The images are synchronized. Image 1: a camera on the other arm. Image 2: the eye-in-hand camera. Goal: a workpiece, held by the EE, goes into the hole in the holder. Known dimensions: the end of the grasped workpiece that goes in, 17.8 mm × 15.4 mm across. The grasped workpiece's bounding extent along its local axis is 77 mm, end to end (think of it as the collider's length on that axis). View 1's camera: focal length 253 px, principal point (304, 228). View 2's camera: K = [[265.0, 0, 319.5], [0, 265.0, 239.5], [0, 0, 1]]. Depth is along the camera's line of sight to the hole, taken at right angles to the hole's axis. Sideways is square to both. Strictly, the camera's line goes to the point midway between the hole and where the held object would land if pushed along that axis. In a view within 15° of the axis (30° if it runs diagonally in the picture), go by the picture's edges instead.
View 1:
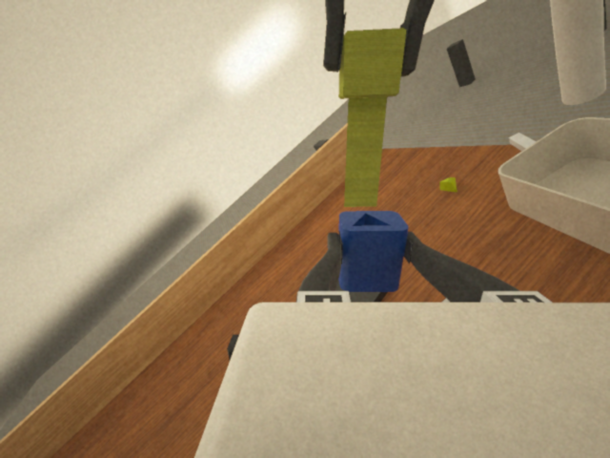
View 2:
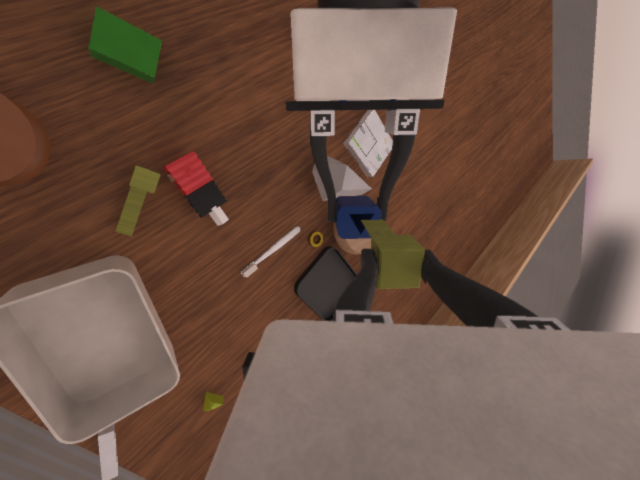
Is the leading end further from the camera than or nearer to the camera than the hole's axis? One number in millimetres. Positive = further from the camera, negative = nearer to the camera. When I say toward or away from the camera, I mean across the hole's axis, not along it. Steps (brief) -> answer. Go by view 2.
View 2: leading end at (371, 225), hole at (361, 221)
View 1: leading end at (358, 203), hole at (369, 221)
Let g be the gap along the axis, d the offset away from view 2's camera, and s the offset to the right in view 2
s ≈ 5.1 mm
In view 2 it looks 7.6 mm out along the axis: 0.34 g + 0.94 d - 0.03 s = 7.6
In view 1 it looks 9.6 mm out along the axis: 0.92 g + 0.29 d - 0.28 s = 9.6
Solving: g = 10.6 mm, d = 4.4 mm
Final answer: 4.4

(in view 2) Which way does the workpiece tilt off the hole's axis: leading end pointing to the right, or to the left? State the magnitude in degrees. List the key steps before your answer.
Leading end at (371, 225)
50 mm back along its center line: (387, 250)
If it were straight, that would be at (387, 250)
The difference has a component of 0.4 px to the right
At about 1.6 px/mm, that's 0.4 / 1.6 = 0.2 mm
Its rear end leans asin(0.2 / 50) = 0° that way
Final answer: 0°
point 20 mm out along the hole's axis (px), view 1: (372, 187)
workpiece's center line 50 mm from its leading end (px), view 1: (365, 105)
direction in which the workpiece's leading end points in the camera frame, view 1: [0.03, 0.90, 0.44]
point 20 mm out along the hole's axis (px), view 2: (365, 228)
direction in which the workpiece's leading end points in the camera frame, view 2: [-0.02, -0.36, 0.93]
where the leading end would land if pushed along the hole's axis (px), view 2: (369, 221)
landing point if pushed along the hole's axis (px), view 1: (357, 220)
